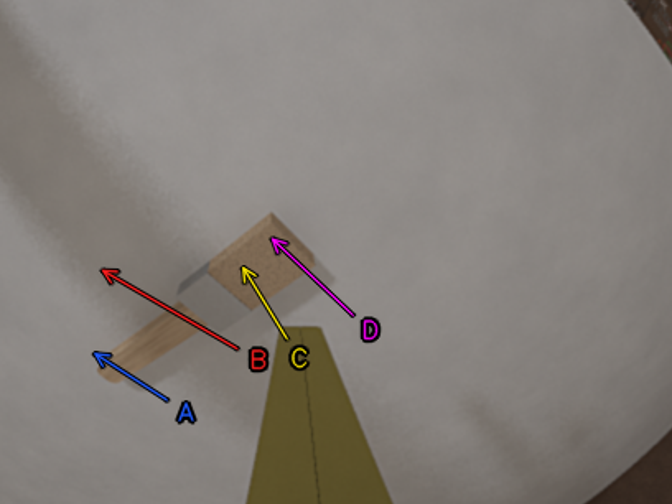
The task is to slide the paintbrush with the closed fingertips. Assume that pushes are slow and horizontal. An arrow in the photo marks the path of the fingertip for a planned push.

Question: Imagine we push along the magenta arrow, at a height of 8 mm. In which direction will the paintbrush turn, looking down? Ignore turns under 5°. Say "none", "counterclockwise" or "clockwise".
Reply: counterclockwise
